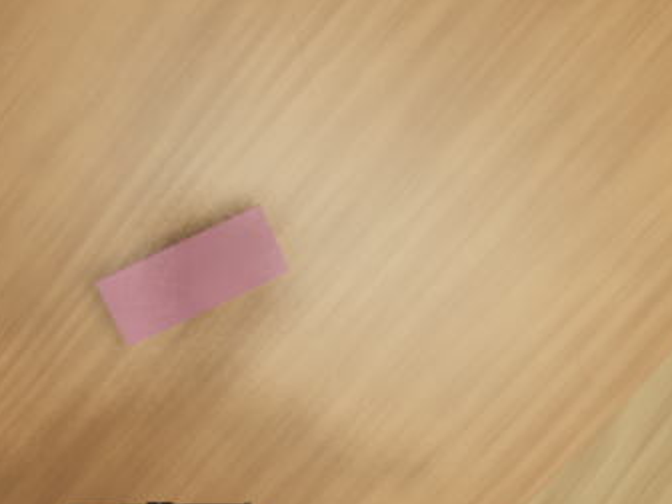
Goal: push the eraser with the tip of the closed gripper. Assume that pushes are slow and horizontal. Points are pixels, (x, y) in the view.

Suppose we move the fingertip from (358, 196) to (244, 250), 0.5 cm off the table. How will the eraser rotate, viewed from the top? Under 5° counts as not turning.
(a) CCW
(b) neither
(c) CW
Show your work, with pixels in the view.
In the view, it goes mostly left.
The center of mass is at (193, 275).
The push's line passes through the center of mass.
Pushing left, through the center of mass, slides it with almost no turn.
Answer: b
